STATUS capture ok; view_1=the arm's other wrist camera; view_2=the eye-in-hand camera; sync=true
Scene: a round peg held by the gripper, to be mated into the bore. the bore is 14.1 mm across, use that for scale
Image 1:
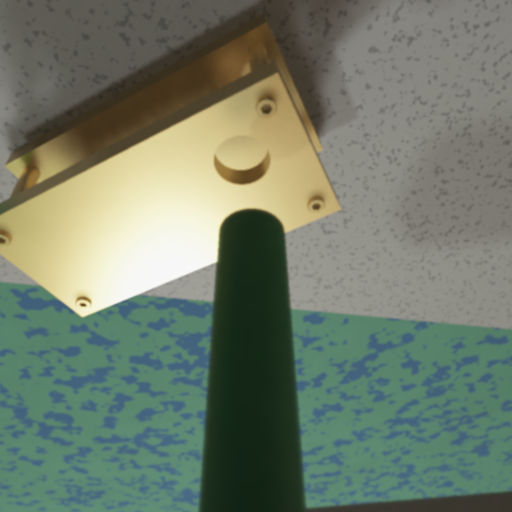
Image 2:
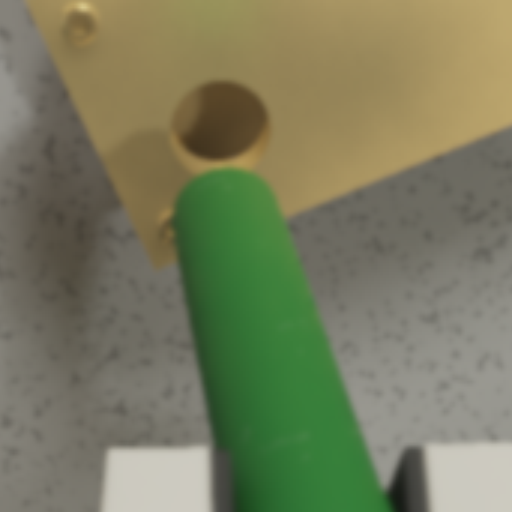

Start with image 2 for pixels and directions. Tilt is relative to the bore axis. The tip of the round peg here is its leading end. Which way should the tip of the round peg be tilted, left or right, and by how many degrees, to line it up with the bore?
Right, 3 degrees
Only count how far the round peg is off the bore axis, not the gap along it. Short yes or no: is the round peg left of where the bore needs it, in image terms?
Yes
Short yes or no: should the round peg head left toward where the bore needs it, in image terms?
No
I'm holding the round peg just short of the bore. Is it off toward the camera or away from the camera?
It's off away from the camera.
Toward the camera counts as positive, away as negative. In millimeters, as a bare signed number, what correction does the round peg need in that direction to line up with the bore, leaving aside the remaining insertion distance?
0.8
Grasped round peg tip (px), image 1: (251, 234)
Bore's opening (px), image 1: (242, 161)
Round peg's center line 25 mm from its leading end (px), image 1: (252, 334)
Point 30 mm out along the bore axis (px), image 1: (248, 243)
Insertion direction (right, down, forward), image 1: [-0.09, -0.73, 0.68]
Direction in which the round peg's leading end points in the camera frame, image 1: [-0.03, -0.74, 0.67]
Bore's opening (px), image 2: (220, 131)
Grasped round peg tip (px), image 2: (225, 220)
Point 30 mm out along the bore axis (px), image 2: (232, 218)
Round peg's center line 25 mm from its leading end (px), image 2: (251, 312)
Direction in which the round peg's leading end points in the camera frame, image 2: [-0.09, -0.60, 0.80]
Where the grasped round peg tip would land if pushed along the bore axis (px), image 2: (214, 138)
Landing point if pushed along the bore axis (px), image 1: (244, 157)
